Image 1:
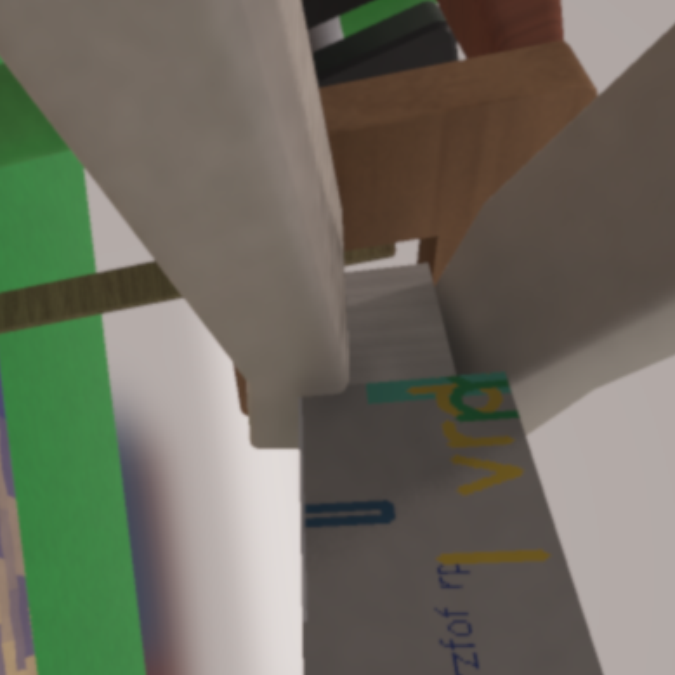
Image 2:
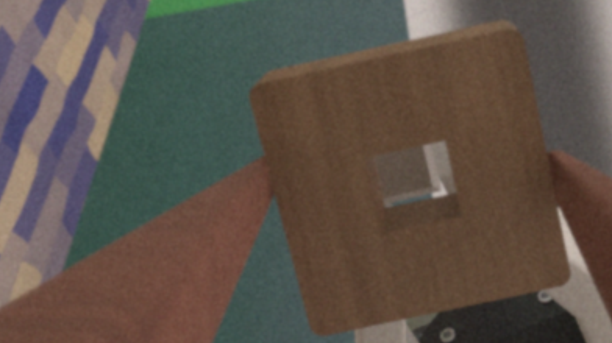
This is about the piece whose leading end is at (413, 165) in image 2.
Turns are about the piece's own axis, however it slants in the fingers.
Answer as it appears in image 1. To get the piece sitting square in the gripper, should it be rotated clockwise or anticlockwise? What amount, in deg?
Anticlockwise, 12°
